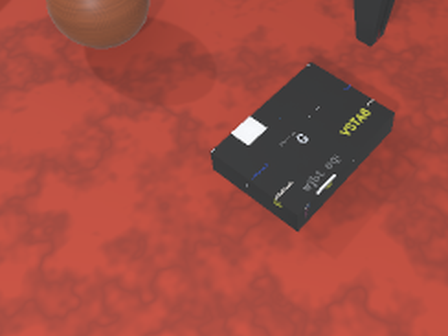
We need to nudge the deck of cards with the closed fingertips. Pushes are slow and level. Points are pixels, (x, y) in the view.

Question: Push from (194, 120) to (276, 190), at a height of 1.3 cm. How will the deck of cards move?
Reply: It slides, and turns counterclockwise by about 40° (seen from above).
